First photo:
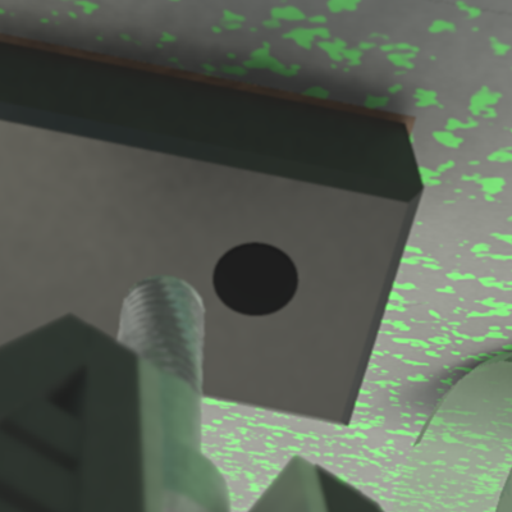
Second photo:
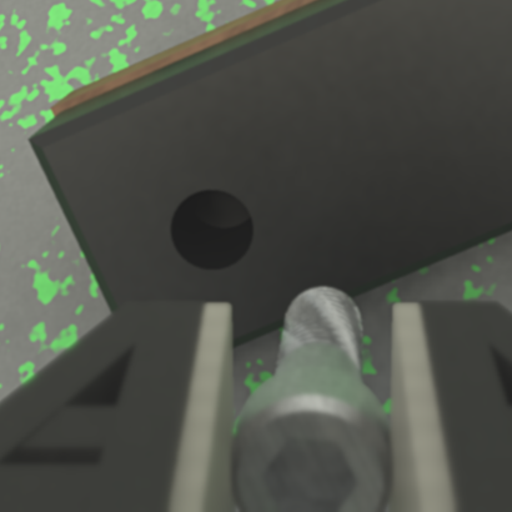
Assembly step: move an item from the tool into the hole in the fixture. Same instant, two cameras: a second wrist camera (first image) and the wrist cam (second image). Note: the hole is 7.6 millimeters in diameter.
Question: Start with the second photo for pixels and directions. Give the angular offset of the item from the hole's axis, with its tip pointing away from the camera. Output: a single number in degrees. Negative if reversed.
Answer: 0

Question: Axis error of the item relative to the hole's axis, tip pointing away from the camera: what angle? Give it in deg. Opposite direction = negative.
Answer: 0

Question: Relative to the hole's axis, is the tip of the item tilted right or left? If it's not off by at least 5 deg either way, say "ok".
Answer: ok

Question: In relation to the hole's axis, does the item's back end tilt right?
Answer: No

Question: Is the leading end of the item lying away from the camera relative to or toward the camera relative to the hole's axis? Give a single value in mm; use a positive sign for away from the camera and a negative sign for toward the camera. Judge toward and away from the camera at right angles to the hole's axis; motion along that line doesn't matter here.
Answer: 1

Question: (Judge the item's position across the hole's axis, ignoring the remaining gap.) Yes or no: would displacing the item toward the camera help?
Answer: Yes
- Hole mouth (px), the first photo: (255, 279)
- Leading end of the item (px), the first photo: (163, 308)
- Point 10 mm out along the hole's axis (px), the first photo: (255, 343)
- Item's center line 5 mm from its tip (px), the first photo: (160, 348)
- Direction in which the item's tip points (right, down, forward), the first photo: [0.06, -0.43, 0.90]
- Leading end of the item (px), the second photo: (323, 322)
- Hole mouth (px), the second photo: (212, 229)
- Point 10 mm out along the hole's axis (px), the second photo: (201, 263)
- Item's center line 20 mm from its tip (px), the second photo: (313, 441)
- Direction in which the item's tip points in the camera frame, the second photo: [0.04, -0.13, 0.99]
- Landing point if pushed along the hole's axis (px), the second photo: (321, 254)
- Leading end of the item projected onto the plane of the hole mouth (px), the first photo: (177, 200)
